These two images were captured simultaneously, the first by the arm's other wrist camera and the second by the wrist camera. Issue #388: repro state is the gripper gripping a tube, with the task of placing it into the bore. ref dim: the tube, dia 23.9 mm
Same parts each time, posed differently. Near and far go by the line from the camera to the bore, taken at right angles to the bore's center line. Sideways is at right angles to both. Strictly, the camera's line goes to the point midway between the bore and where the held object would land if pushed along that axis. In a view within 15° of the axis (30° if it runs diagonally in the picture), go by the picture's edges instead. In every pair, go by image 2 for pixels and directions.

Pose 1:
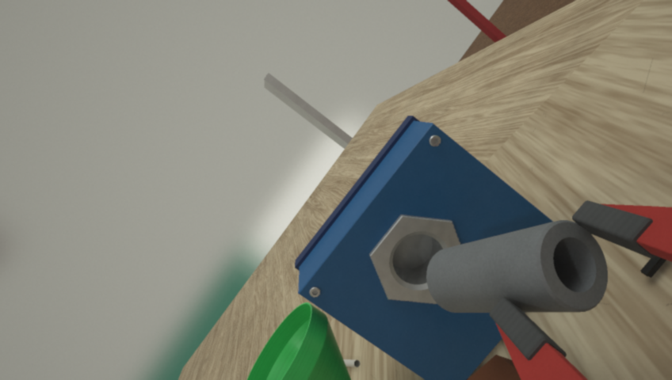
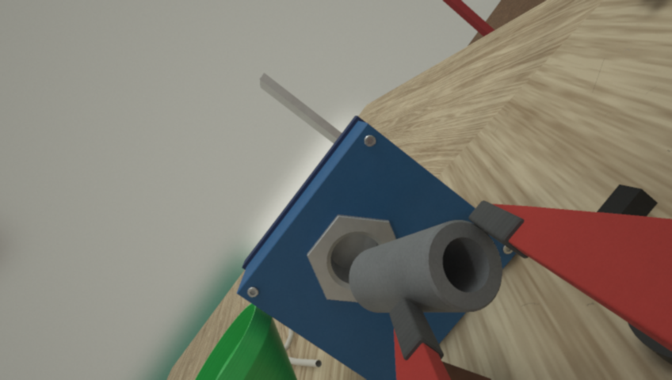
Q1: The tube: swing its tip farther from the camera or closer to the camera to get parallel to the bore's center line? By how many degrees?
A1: Closer, 19.5 degrees
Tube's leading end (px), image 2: (378, 279)
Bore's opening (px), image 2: (357, 261)
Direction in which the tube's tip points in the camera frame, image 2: [-0.33, 0.26, 0.91]

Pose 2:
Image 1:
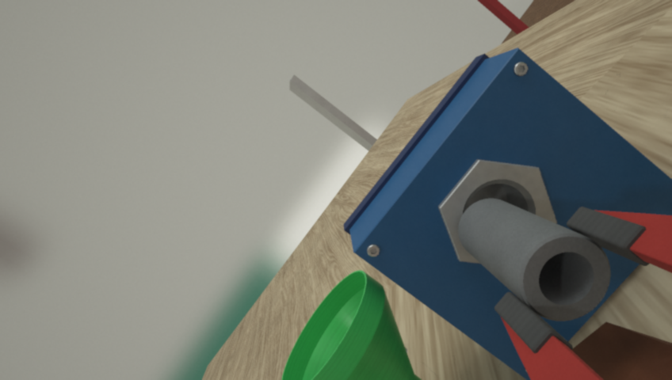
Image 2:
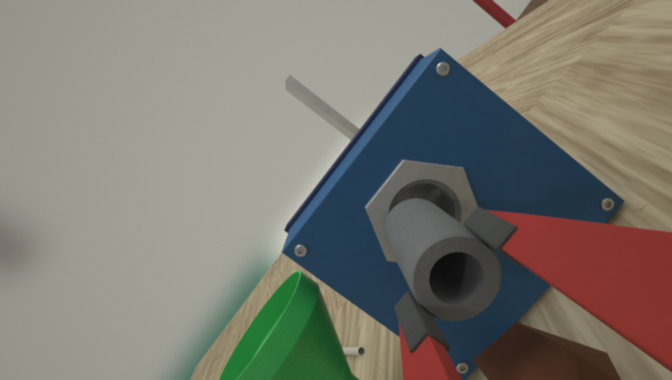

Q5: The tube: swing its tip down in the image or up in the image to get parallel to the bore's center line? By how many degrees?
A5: Up, 1.4 degrees
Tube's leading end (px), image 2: (415, 229)
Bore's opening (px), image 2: (425, 215)
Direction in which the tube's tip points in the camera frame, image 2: [-0.02, -0.15, 0.99]
